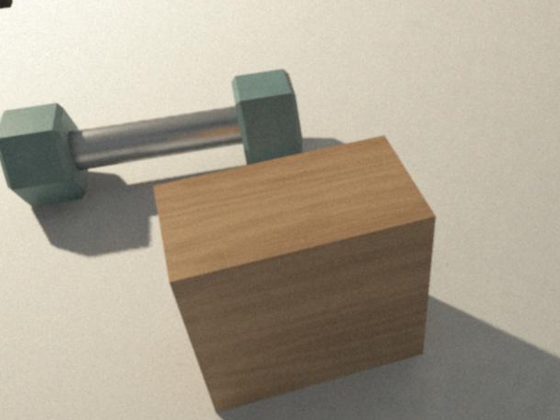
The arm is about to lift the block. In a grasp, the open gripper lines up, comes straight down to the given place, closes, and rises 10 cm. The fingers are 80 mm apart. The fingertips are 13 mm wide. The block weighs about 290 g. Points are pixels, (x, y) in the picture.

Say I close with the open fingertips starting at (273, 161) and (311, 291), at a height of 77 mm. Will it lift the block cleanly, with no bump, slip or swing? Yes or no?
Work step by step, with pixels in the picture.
Way in: clear.
The fingers overlap it by 11 mm from their tips.
Width at the pads: 55 mm
Once gripped, the pads press on it head-on.
Weight: about 290 g
Center of mass: (298, 276), 2 mm horizontally from the middle of where it's gripped
The pads can hold that.
Answer: Yes
